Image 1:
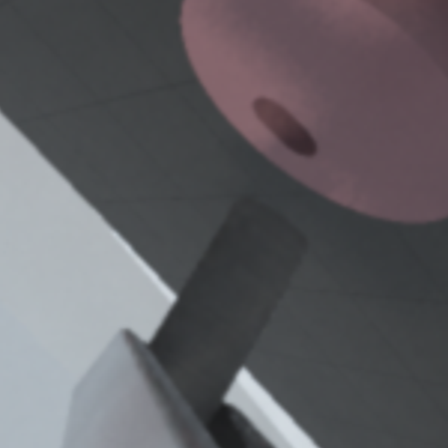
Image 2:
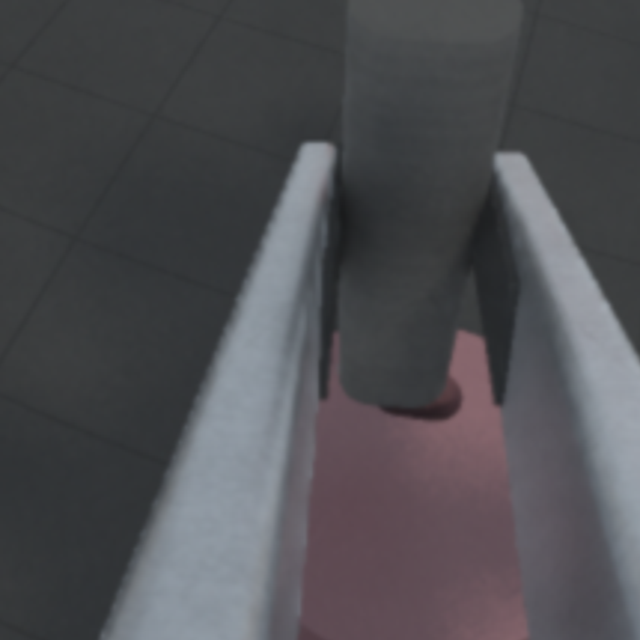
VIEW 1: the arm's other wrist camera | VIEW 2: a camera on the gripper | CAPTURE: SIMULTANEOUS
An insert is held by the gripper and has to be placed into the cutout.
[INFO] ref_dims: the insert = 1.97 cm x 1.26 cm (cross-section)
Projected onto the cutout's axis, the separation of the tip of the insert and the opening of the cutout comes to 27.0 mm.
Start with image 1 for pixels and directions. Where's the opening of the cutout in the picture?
[284, 127]
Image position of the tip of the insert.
[272, 225]
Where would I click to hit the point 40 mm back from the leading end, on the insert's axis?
[183, 376]
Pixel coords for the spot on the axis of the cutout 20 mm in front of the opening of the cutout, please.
[238, 186]
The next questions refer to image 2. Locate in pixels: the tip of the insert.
[392, 375]
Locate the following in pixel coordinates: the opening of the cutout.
[416, 393]
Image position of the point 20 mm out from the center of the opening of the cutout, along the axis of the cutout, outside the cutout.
[433, 344]
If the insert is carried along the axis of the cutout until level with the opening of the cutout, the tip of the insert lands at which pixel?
[373, 440]
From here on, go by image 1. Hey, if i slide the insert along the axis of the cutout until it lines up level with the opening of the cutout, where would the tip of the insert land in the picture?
[335, 140]
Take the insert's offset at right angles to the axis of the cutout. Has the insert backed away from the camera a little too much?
No
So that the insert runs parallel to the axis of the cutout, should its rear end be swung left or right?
Left
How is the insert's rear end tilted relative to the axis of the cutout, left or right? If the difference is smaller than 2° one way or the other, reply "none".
Right
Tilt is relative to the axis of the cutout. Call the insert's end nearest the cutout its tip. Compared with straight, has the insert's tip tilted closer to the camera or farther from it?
Farther from the camera.
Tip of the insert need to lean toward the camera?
Yes
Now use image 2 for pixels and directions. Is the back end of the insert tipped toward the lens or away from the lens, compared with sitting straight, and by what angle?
Toward the lens, 5°
